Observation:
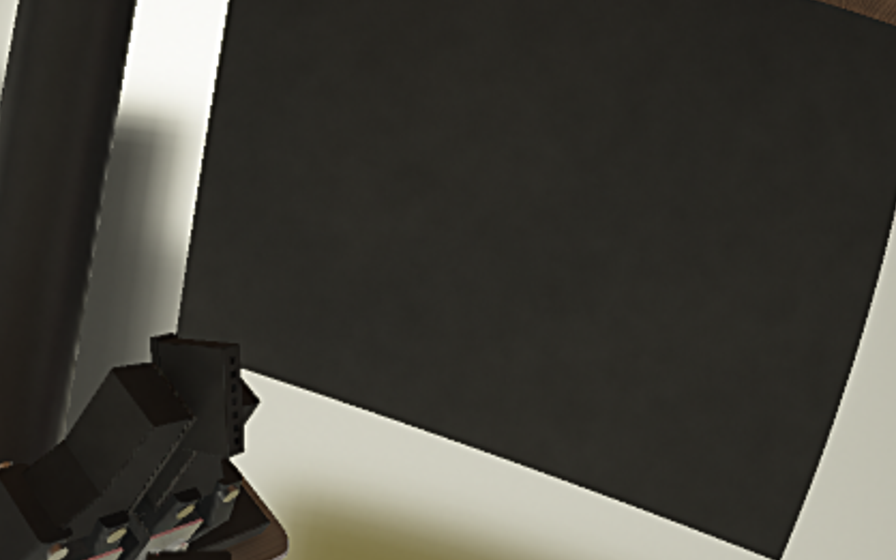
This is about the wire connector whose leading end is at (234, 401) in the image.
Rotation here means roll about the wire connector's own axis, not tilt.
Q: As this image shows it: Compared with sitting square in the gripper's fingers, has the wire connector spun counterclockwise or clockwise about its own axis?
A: Counterclockwise
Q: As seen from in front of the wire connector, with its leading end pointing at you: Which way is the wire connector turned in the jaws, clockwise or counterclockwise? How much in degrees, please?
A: Counterclockwise, 4°
